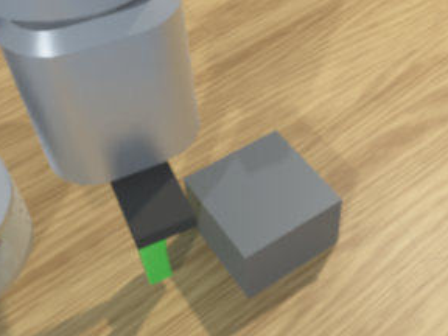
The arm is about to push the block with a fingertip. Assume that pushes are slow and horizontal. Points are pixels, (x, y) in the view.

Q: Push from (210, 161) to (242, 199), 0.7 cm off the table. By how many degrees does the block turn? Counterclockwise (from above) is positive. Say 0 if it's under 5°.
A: 0
